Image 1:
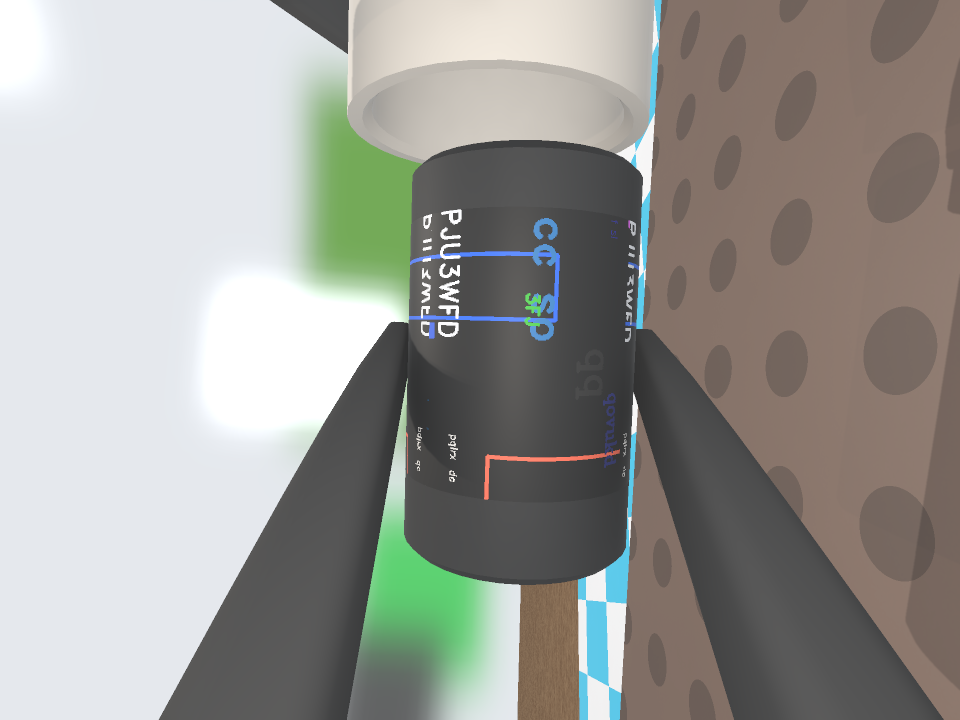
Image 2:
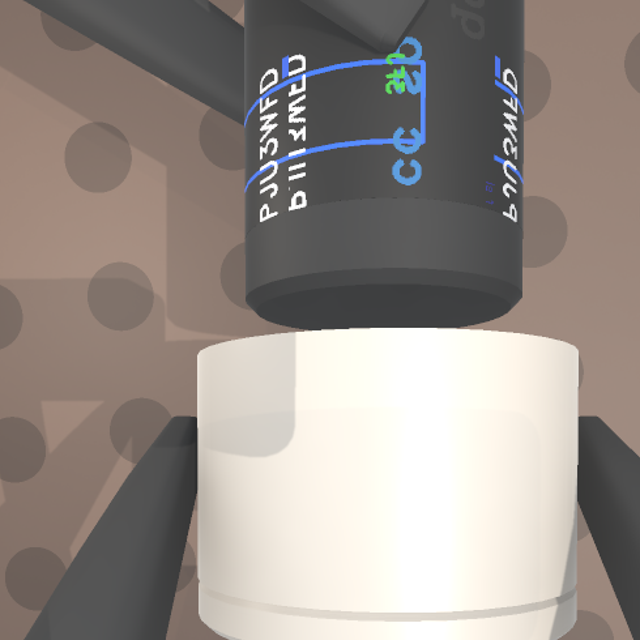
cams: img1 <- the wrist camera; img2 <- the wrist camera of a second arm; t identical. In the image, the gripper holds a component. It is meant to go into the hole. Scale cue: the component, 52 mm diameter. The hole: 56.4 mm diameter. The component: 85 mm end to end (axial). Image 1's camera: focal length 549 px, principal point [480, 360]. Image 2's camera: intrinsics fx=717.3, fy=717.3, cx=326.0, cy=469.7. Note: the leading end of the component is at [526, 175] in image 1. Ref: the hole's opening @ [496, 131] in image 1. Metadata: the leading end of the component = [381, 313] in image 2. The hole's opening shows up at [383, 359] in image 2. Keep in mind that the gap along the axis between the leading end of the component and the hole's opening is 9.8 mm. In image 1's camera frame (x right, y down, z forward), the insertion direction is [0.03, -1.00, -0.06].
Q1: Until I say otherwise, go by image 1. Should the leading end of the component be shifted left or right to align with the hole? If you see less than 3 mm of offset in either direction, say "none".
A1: Left
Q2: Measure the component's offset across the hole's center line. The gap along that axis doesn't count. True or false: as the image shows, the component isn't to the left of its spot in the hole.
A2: True
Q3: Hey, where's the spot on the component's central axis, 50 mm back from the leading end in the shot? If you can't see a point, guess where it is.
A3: [518, 391]
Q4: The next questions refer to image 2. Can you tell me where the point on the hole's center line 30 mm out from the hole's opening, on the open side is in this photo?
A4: [384, 193]
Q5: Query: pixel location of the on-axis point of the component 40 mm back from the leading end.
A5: [382, 101]
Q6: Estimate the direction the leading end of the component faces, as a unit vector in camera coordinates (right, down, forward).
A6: [0.00, 1.00, 0.03]
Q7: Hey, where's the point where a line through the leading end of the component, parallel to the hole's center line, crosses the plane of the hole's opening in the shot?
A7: [381, 364]
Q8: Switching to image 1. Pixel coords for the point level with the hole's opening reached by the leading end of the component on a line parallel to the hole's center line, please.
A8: [527, 132]
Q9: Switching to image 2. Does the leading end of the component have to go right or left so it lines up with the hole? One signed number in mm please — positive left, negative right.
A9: -0.4
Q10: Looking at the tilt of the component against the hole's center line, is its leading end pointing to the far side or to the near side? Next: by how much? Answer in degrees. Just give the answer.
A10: 0 degrees
